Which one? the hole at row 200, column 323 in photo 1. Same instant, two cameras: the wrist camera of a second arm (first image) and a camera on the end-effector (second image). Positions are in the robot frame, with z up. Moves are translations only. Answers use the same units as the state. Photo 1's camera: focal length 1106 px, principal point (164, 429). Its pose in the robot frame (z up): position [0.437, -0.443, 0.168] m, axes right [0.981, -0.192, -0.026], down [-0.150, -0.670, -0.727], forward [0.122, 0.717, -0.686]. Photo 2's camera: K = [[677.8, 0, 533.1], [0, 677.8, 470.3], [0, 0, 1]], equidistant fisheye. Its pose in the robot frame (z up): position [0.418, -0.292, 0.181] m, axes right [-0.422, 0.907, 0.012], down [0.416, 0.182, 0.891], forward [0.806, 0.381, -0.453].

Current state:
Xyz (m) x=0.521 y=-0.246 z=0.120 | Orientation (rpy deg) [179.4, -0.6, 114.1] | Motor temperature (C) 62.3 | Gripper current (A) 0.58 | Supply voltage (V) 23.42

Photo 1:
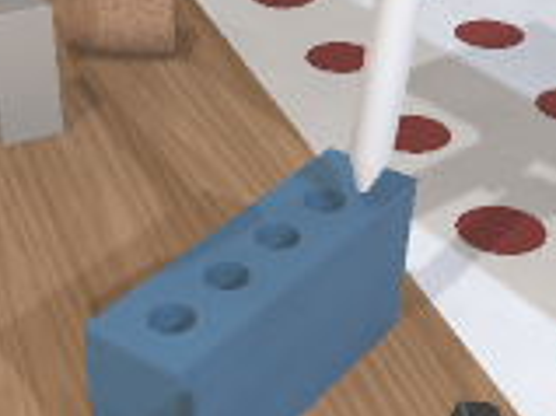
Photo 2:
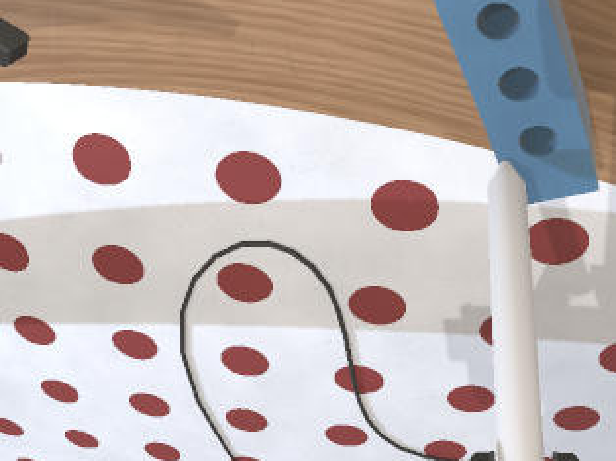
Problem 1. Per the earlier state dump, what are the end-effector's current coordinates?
x=0.521 y=-0.246 z=0.120
